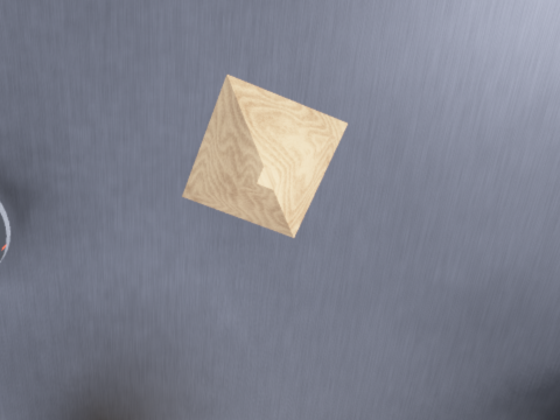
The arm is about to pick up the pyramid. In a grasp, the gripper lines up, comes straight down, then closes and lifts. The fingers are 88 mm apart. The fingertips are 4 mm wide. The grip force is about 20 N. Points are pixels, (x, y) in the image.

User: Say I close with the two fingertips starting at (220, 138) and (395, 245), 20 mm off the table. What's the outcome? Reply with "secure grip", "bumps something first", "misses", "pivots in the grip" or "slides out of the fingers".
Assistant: slides out of the fingers
